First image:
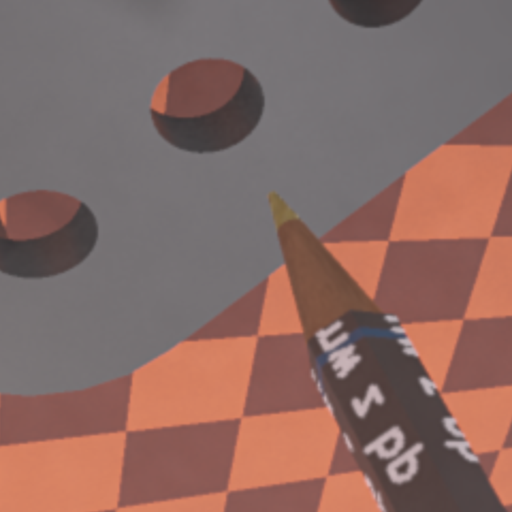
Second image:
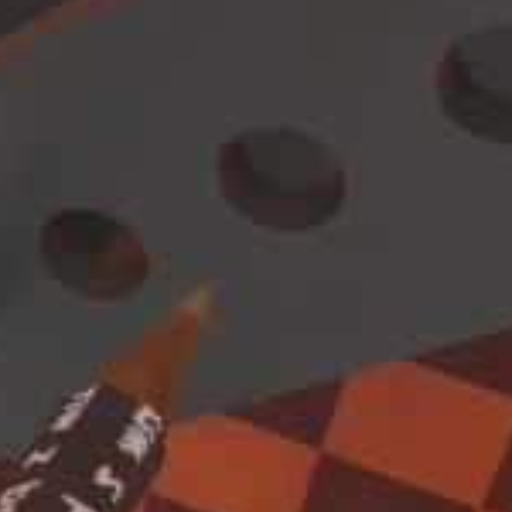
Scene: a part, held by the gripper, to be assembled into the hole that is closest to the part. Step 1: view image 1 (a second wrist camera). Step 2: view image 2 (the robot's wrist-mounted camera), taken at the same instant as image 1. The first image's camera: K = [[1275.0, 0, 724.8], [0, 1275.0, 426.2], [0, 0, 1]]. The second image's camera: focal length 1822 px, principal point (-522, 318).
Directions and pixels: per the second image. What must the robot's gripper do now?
Swing the part's rear end 3° away from the viewer, pivoting on its leading end. Shift the part 1.0 mm toward the viewer. Then push it straight in.
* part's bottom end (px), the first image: (272, 195)
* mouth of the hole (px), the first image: (208, 106)
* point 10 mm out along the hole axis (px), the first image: (245, 173)
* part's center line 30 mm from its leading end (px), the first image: (417, 464)
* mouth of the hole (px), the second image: (279, 179)
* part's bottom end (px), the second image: (205, 290)
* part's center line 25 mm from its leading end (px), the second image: (71, 493)
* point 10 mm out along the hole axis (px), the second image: (236, 253)
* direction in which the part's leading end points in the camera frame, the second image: [0.59, -0.55, 0.59]
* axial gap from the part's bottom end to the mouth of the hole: 14.2 mm
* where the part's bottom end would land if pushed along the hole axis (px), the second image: (267, 185)
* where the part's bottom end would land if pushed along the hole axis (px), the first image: (218, 98)
